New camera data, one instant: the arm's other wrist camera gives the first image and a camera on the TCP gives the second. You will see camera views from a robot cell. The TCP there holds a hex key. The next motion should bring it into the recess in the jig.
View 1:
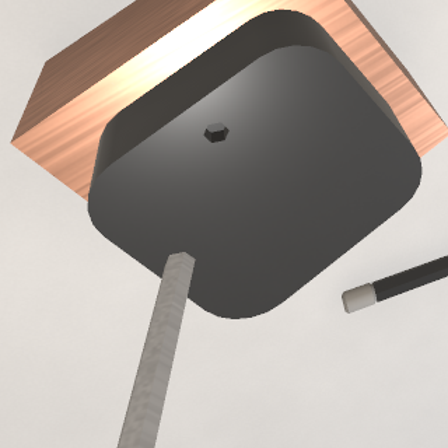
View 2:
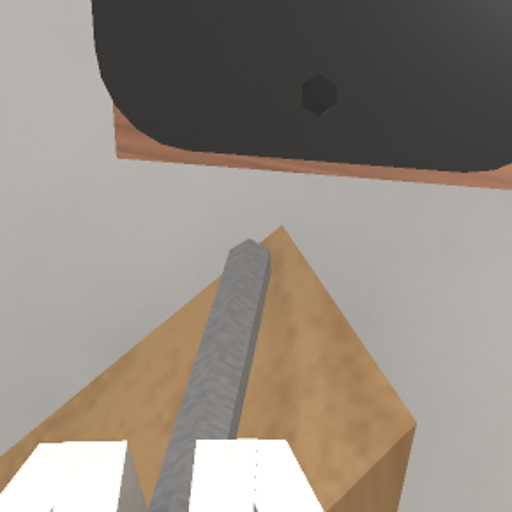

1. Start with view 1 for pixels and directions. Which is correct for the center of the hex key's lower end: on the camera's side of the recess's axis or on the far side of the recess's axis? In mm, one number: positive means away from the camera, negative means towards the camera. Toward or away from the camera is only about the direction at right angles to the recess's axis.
-2
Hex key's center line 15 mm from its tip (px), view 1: x=160, y=343
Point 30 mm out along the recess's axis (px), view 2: x=250, y=155
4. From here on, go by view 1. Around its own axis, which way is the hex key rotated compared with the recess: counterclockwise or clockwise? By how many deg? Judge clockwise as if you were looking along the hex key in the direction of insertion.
3.3° counterclockwise
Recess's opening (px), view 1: x=216, y=132
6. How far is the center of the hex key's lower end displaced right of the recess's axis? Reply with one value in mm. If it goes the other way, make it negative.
-6
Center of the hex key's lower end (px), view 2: x=250, y=259
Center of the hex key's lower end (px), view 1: x=180, y=261
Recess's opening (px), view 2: x=319, y=95
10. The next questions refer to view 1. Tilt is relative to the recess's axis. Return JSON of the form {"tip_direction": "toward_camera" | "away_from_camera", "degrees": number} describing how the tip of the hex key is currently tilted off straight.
{"tip_direction": "toward_camera", "degrees": 5.5}
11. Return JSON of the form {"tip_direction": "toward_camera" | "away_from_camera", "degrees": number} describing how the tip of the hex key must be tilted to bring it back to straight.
{"tip_direction": "away_from_camera", "degrees": 5.5}
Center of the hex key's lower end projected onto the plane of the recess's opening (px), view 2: x=349, y=145
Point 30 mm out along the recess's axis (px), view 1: x=223, y=213
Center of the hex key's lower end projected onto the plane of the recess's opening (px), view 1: x=180, y=127
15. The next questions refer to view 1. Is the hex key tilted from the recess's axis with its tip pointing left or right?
Right
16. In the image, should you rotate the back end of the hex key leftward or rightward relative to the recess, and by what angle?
Rightward, 8.7°
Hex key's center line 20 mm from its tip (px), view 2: x=226, y=353
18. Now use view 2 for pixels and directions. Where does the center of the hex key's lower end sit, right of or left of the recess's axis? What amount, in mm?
4 mm right
